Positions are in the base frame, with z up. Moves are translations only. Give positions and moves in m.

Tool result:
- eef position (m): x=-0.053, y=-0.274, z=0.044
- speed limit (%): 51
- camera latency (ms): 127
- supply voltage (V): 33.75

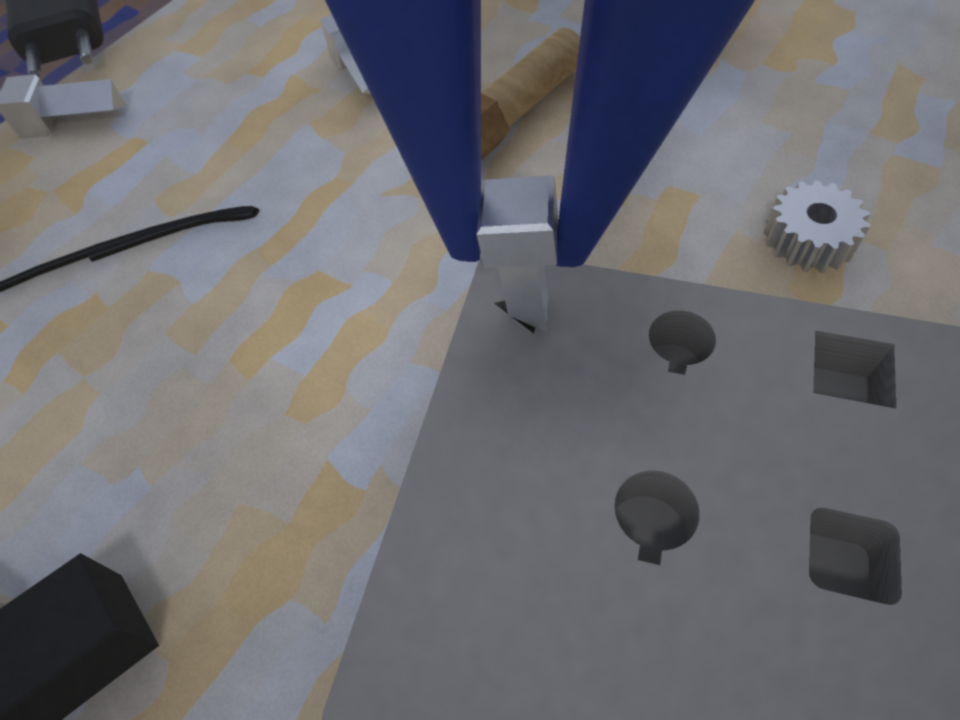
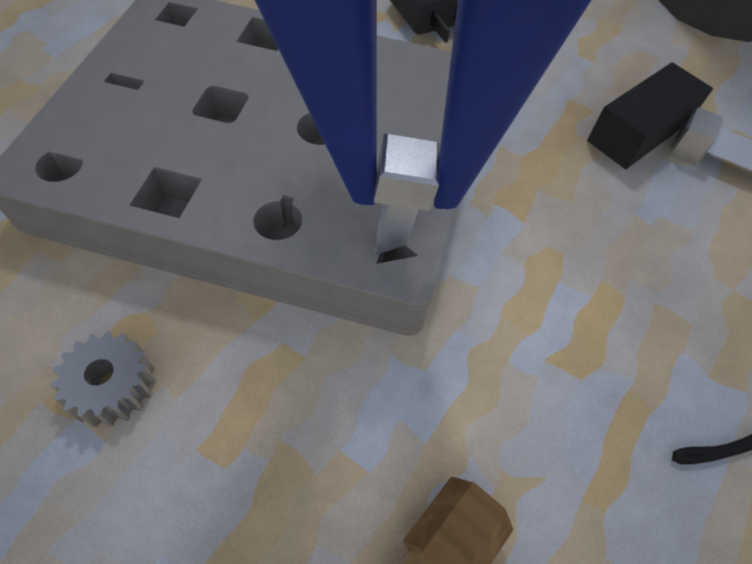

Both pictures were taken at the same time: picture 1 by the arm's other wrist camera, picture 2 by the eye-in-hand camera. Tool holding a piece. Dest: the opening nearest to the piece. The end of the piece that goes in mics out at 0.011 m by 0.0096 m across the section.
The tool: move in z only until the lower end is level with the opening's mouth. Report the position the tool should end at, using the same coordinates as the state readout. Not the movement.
x=-0.053, y=-0.274, z=0.043
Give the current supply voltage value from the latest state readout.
33.75 V
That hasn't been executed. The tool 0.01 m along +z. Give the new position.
x=-0.053, y=-0.274, z=0.054
